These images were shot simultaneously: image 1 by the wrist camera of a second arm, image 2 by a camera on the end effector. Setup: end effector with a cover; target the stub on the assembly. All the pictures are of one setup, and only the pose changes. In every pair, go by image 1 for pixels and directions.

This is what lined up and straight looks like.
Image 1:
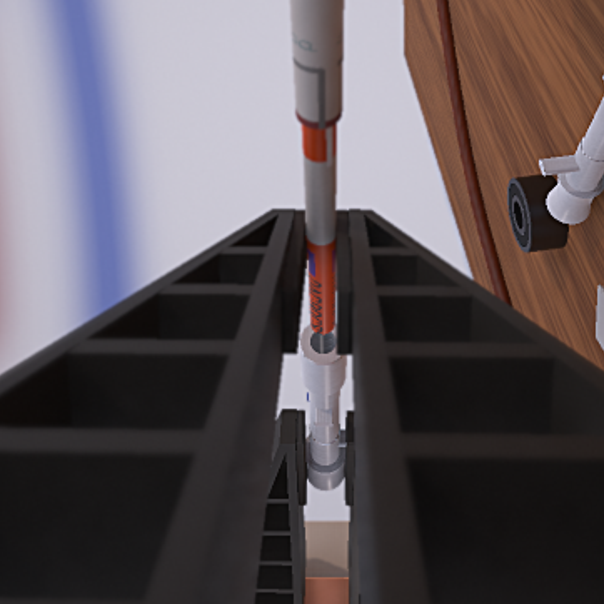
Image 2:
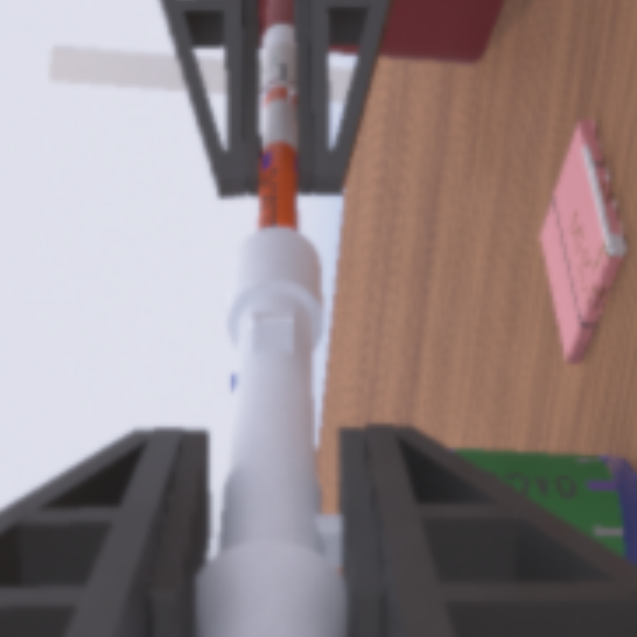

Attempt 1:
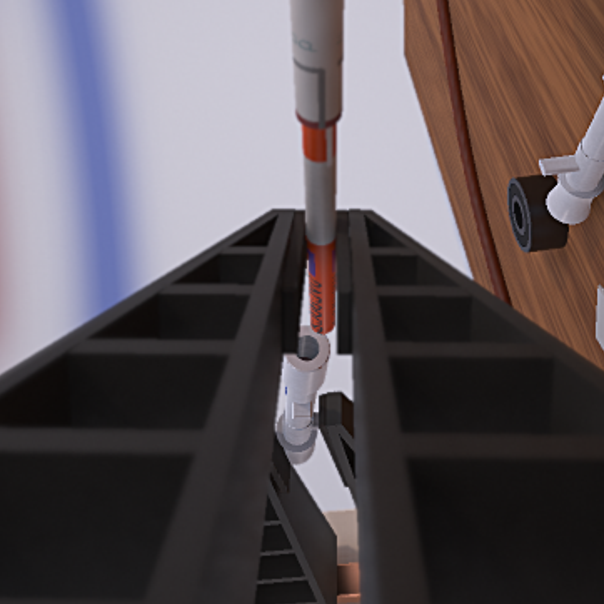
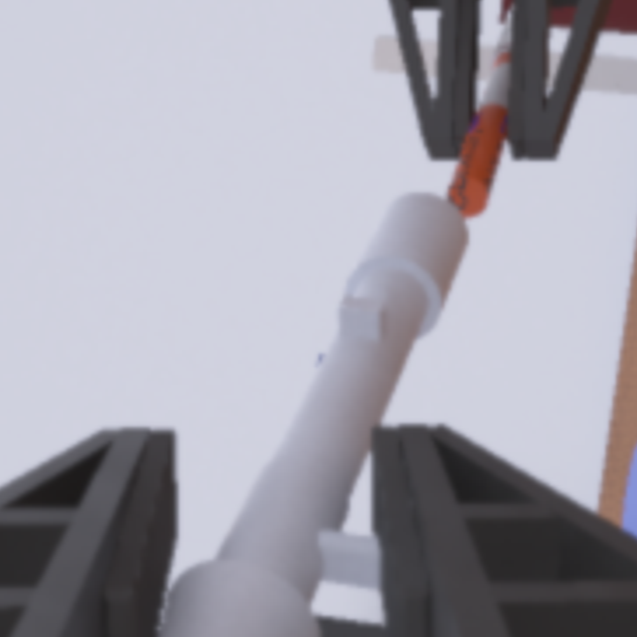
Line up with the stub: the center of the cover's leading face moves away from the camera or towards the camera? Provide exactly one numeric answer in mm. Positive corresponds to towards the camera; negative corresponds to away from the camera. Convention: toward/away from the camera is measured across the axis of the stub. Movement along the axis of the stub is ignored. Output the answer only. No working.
0.2

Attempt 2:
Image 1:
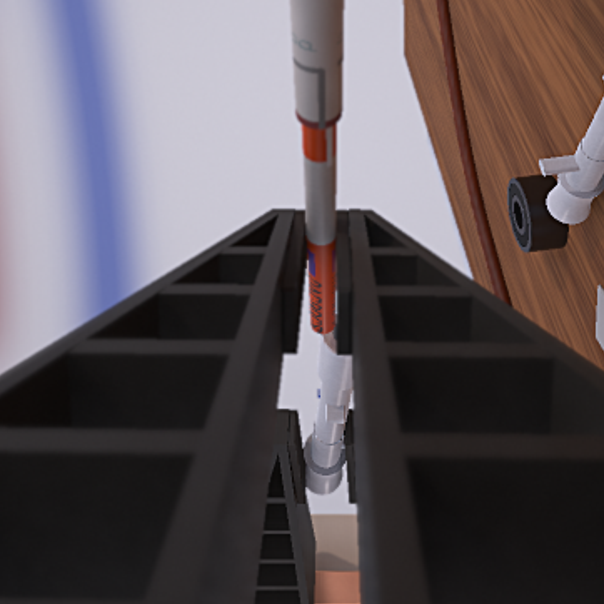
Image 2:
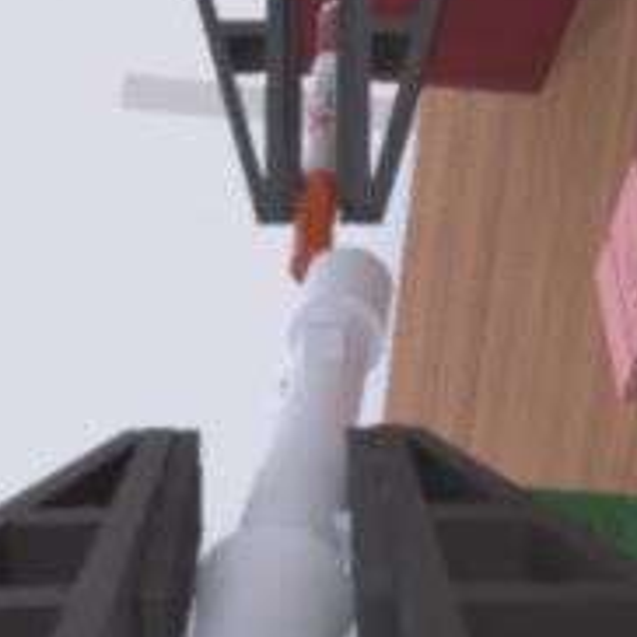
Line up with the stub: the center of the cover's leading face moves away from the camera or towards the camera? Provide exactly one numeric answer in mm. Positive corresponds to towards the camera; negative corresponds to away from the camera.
0.3

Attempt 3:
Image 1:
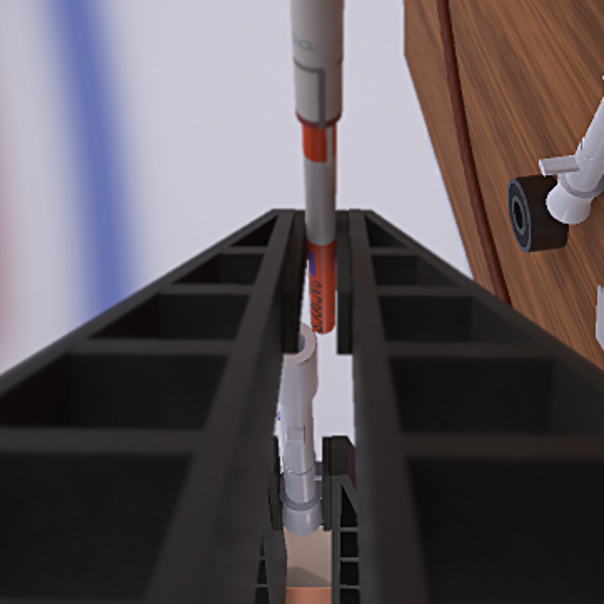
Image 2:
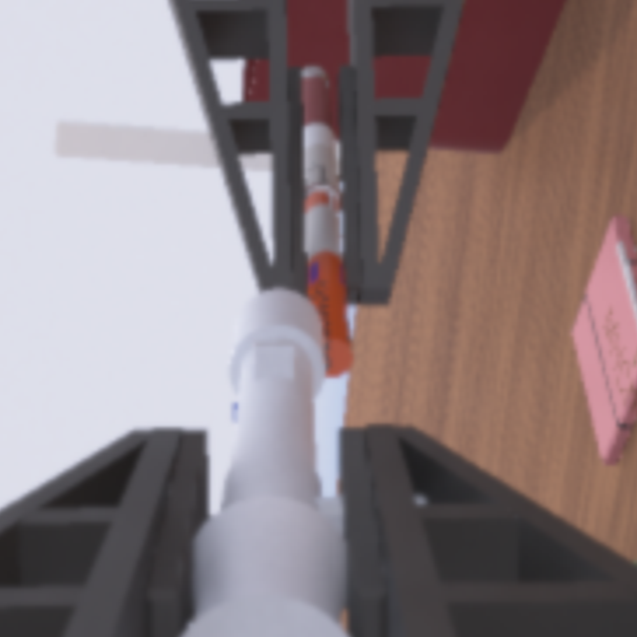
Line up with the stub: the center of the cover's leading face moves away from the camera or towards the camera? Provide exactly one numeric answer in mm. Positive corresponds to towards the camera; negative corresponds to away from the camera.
-3.5

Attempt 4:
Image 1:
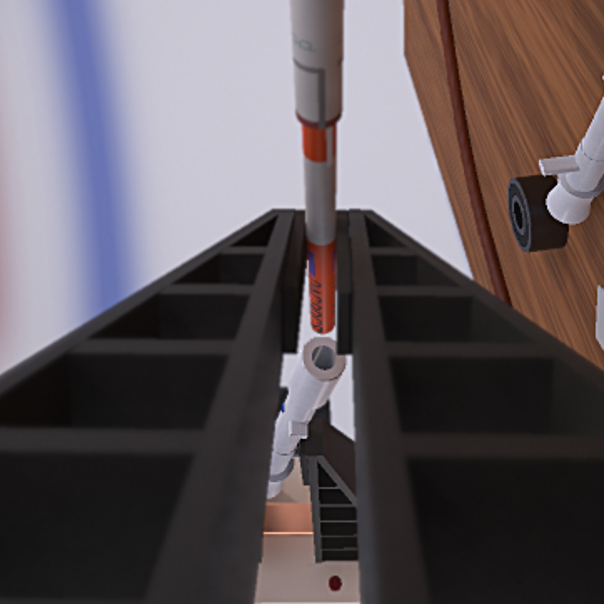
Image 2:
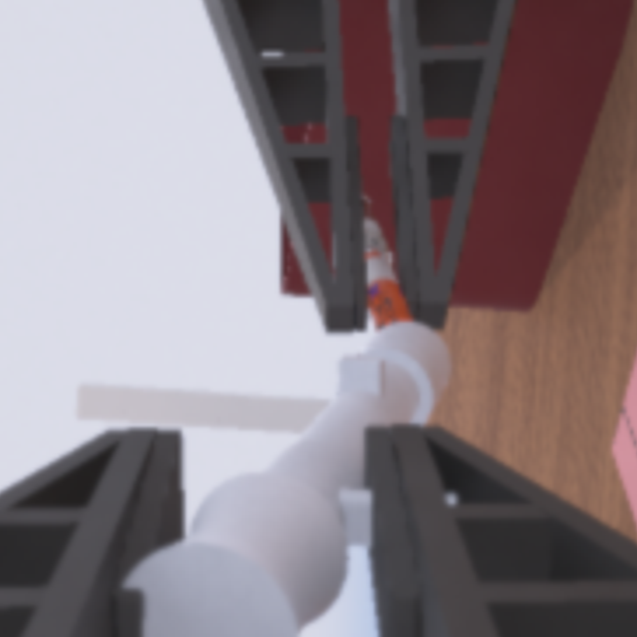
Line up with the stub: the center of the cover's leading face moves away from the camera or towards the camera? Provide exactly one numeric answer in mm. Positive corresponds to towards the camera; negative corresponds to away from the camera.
0.1

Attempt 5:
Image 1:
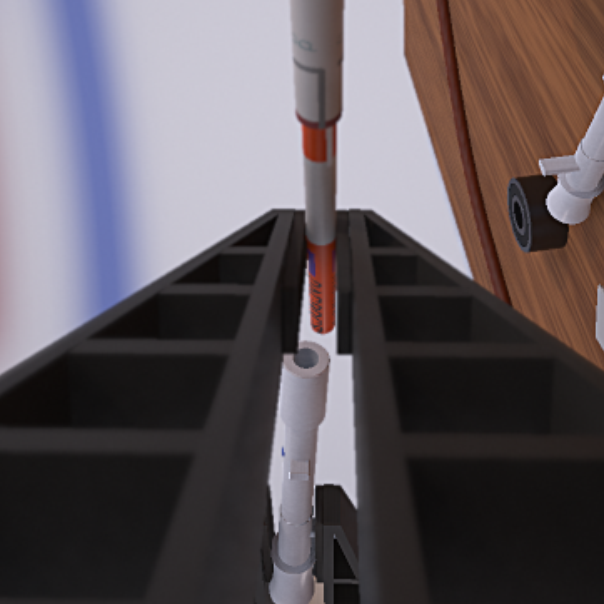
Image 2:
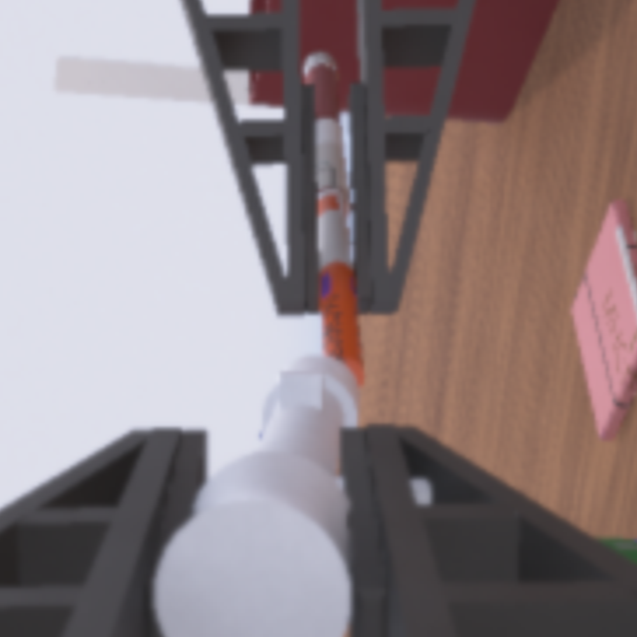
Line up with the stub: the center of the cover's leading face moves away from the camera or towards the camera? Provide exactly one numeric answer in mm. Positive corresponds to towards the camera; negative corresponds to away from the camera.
-2.5
